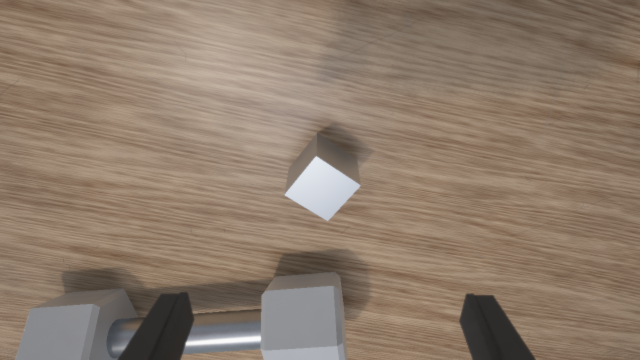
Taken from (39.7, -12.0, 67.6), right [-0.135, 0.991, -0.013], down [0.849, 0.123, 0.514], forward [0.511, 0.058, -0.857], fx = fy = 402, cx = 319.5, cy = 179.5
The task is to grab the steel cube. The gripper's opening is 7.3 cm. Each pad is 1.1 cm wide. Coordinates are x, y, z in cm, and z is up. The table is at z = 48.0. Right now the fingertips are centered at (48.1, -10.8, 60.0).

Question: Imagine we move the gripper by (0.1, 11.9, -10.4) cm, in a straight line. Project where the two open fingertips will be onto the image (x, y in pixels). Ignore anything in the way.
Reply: (484, 172) and (628, 172)

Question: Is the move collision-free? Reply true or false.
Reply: true

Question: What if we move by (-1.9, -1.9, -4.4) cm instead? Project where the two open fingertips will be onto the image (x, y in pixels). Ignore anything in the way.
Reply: (169, 159) and (386, 158)

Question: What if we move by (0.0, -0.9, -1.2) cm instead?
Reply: (173, 271) and (422, 272)

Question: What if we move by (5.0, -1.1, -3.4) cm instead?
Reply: (191, 321) and (371, 322)

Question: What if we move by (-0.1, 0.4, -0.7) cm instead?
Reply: (211, 284) and (468, 285)

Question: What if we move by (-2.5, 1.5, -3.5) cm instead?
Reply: (270, 170) and (501, 170)

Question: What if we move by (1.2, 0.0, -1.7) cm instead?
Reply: (207, 290) and (434, 292)
